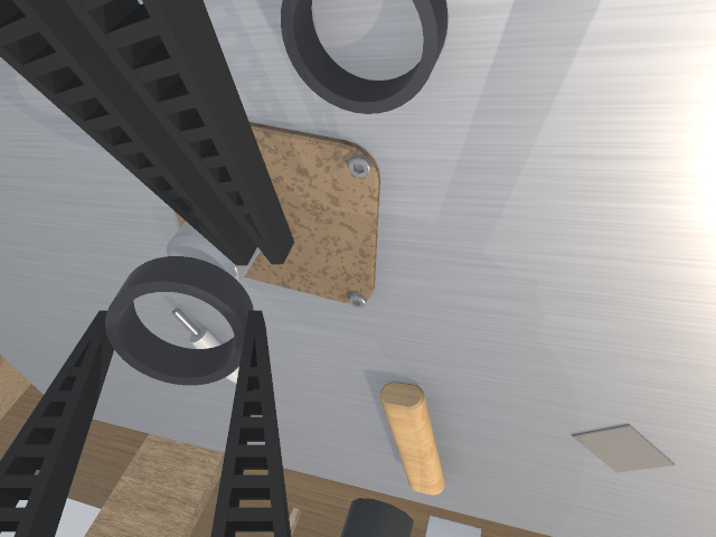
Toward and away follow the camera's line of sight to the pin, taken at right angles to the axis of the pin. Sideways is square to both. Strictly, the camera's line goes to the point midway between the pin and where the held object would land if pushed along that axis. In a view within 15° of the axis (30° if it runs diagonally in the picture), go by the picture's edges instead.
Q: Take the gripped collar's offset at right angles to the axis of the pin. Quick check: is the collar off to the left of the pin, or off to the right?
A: It's off to the right.
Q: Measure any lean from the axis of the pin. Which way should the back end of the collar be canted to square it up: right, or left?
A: It should be canted left.
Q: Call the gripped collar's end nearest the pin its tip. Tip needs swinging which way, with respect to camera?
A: Toward the camera.
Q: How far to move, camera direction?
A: 2 mm toward the camera.
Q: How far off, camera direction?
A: 2 mm too far from the camera.
